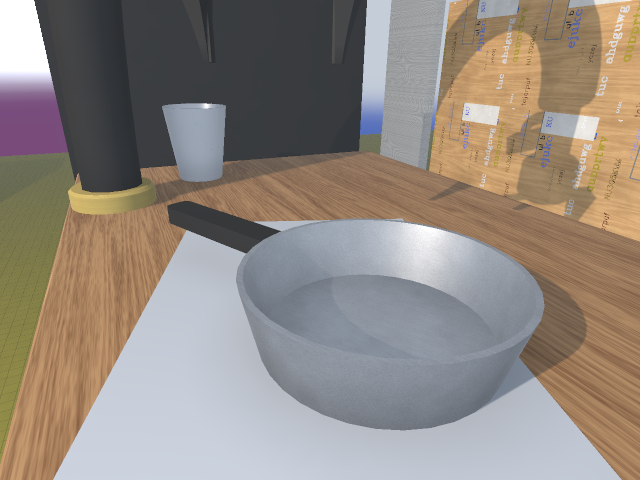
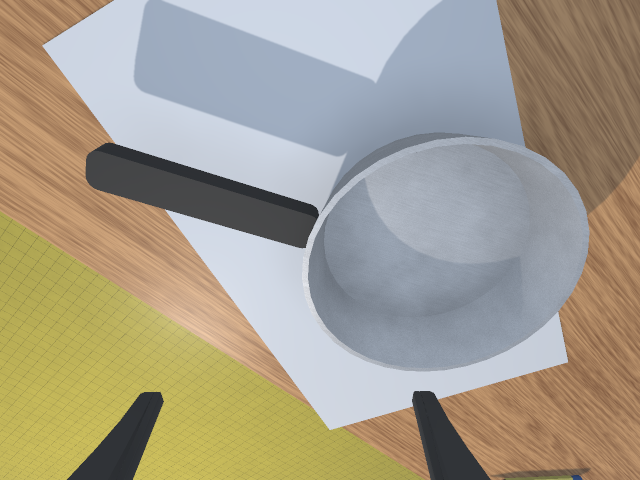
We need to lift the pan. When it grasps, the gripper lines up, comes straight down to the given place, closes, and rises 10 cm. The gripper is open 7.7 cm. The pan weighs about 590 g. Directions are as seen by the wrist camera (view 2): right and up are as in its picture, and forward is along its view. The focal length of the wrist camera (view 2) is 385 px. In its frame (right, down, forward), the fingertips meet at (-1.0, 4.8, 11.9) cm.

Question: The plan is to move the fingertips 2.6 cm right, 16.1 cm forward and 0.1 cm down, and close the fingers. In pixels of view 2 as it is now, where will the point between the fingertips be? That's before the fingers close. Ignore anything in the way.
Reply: (341, 306)

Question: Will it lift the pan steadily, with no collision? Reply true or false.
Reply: false

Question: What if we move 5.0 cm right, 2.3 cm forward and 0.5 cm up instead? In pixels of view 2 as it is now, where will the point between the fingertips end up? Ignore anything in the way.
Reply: (427, 356)

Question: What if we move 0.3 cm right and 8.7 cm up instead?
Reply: (297, 113)

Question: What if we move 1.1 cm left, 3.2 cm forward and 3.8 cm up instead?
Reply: (267, 265)
